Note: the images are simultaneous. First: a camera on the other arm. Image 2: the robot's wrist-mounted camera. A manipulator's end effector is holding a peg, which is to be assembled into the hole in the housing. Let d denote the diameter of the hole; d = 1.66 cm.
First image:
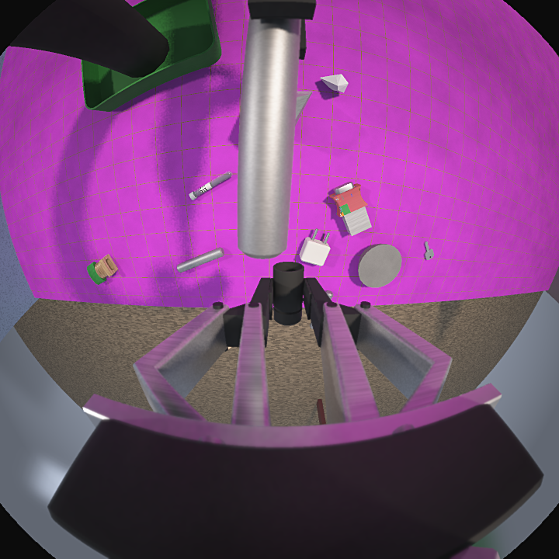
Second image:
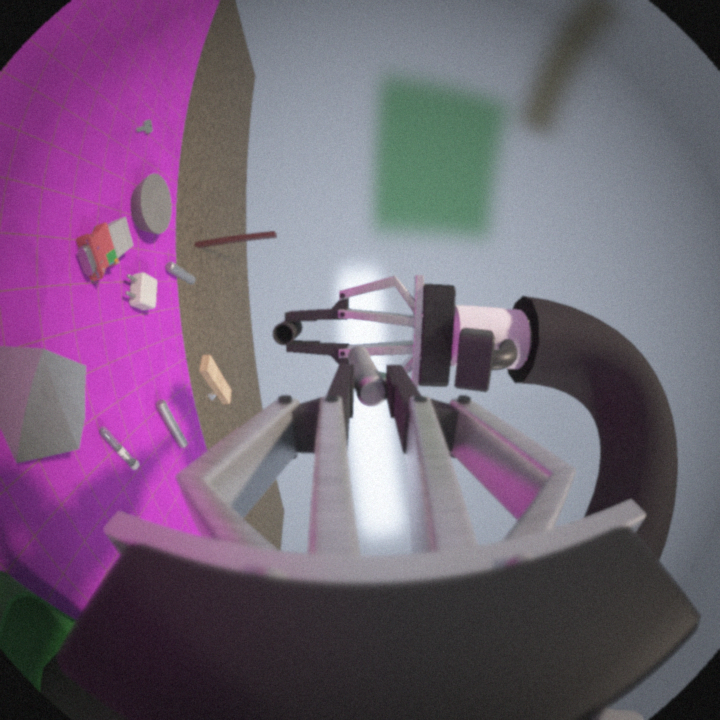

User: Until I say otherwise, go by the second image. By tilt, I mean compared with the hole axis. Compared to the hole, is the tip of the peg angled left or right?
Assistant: Left.
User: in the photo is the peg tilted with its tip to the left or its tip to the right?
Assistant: left
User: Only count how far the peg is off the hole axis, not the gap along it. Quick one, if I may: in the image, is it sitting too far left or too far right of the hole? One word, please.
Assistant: right
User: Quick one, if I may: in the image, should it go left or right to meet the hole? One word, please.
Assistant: left
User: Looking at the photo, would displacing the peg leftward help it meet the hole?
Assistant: Yes
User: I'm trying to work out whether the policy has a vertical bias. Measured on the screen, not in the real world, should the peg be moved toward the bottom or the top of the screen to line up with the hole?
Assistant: Top
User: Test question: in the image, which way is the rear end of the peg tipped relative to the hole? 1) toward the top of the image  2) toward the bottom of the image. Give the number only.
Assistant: 1
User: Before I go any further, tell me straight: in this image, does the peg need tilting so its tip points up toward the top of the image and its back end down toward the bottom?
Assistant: Yes
